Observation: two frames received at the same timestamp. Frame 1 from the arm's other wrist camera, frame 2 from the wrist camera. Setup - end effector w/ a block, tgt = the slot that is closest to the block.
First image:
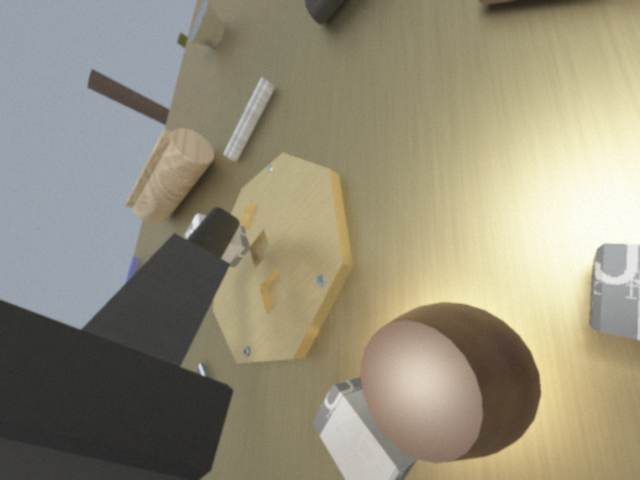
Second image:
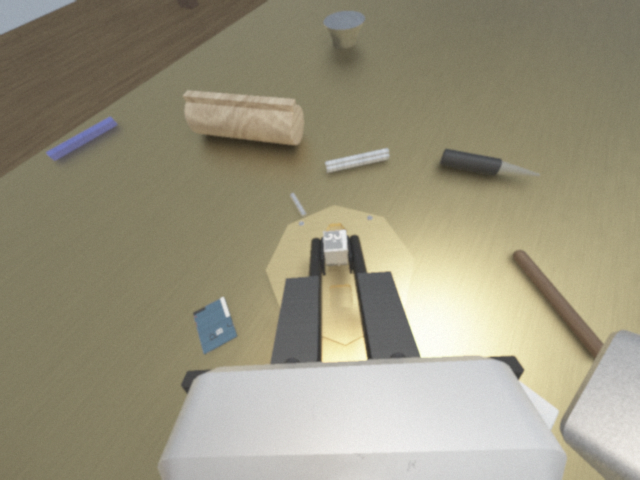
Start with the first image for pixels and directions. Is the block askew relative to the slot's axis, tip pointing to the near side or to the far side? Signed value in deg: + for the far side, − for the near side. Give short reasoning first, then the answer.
Tip at (241, 247)
10 mm back along its center line: (221, 242)
If it were straight, that would be at (221, 242)
The difference has a component of 0.0 px to the far side
At about 0.88 px/mm, that's 0.0 / 0.88 = 0.0 mm
Its tail end leans asin(0.0 / 10) = 0° that way
So: 0
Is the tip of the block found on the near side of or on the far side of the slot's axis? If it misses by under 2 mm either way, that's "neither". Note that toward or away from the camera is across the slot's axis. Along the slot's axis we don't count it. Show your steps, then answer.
The first image: tip at (241, 247), slot at (259, 248)
The second image: tip at (336, 256), slot at (338, 261)
Let g be the gap along the axis, d the offset away from the first image's camera, and s the offset downward in the first image
s ≈ 1.2 mm
In the first image it looks 8.9 mm out along the axis: 0.86 g + 0.51 d = 8.9
In the second image it looks -1.1 mm across the axis (right is positive): -0.68 d - 0.73 s = -1.1
Solving: g = 10.2 mm, d = 0.3 mm
So: neither
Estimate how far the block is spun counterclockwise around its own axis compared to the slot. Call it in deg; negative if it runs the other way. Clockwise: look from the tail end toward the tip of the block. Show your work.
Across its tip, its midline runs from (234, 255) to (247, 238)
Matched to the slot, that would run from (234, 255) to (247, 238)
So it's rolled about 0°
So: 0
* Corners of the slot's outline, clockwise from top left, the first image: (263, 229), (270, 250), (254, 269), (249, 247)
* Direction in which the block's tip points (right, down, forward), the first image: [0.69, 0.22, 0.69]
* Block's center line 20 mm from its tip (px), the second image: (335, 243)
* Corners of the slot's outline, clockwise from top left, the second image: (327, 253), (347, 251), (349, 270), (328, 271)
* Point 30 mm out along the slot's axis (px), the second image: (337, 242)
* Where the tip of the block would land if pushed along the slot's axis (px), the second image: (336, 262)
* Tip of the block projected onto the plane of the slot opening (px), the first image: (258, 251)
